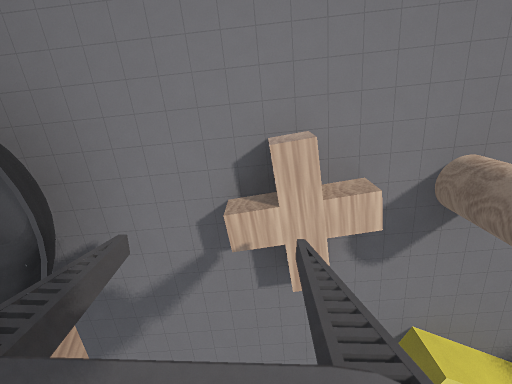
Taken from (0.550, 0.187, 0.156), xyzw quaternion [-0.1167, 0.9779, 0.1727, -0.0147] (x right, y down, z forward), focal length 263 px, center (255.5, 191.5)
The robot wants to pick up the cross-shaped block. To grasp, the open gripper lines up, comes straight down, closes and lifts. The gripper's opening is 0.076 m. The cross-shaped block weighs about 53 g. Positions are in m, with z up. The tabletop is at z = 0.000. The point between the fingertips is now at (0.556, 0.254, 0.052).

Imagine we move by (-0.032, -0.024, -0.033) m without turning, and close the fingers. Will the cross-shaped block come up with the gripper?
No.

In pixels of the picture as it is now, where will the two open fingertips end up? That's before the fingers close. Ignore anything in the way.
(219, 188) and (357, 192)

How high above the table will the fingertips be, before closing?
0.019 m

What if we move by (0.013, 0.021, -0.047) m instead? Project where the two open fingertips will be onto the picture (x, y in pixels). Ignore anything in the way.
(140, 229) and (258, 232)

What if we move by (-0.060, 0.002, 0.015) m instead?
(255, 297) and (437, 302)

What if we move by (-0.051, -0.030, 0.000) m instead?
(253, 208) and (430, 213)

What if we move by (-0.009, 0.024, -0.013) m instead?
(154, 272) and (296, 276)
